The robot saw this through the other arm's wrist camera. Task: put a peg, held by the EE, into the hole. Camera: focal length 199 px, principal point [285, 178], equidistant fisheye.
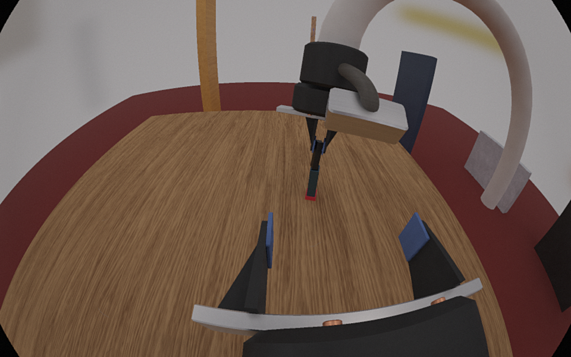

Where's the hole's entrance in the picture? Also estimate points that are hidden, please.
[315, 167]
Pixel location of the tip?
[313, 167]
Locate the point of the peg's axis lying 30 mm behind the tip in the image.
[318, 146]
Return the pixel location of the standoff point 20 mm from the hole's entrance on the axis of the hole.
[317, 154]
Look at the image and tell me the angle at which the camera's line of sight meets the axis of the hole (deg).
56°
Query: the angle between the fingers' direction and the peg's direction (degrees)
0°
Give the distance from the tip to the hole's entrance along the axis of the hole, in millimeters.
2 mm
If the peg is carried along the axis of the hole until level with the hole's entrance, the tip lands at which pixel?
[313, 169]
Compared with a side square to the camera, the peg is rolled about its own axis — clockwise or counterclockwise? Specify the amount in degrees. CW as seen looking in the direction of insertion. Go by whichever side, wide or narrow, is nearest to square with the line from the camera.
Unclear from this view: somewhere between 15° clockwise and 35° counterclockwise. A closer look or another angle would help.
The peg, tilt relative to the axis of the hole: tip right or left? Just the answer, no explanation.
Left
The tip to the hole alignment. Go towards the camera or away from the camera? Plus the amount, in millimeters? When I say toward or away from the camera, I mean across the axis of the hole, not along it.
Unclear from this view: somewhere between 4 mm towards and 6 mm away. A closer look or another angle would help.
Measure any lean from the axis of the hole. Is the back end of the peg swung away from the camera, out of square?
Yes
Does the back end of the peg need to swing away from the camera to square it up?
No
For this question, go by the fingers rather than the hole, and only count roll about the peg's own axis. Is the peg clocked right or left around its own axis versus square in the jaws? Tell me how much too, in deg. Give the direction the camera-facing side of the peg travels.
Can't tell exactly from this view: somewhere between 10° left and 40° right. I'd look again from closer, or from another side.
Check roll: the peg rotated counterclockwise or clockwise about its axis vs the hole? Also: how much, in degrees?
Hard to tell from this view: somewhere between 3° clockwise and 47° counterclockwise. I'd look again from closer, or from another side.
